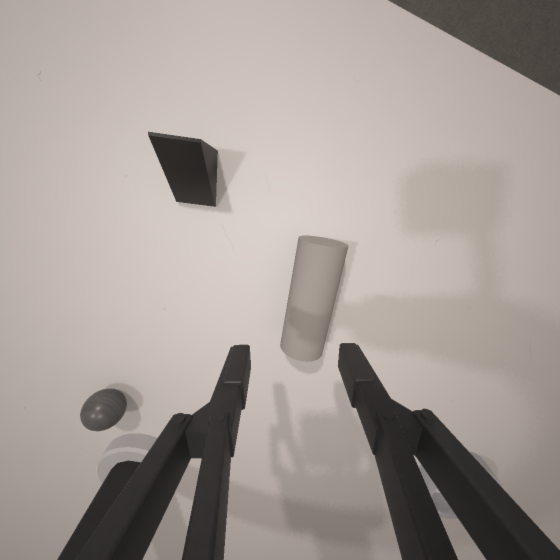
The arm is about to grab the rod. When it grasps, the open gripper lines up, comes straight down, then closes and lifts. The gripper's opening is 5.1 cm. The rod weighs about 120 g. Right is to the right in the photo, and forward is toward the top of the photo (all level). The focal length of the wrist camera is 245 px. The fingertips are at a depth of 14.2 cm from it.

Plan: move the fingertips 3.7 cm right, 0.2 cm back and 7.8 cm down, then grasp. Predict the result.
A finger hits the rod on the way in.

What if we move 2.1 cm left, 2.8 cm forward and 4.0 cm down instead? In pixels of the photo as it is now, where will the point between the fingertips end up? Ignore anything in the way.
[262, 286]

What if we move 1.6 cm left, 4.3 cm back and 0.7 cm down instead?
[269, 403]

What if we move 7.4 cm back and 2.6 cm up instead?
[294, 490]

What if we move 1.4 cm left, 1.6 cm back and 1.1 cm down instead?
[271, 366]

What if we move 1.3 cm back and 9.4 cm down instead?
[287, 305]

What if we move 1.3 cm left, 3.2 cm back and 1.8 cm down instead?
[272, 378]

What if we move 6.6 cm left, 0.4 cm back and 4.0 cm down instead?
[202, 327]

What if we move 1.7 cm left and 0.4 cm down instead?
[265, 351]
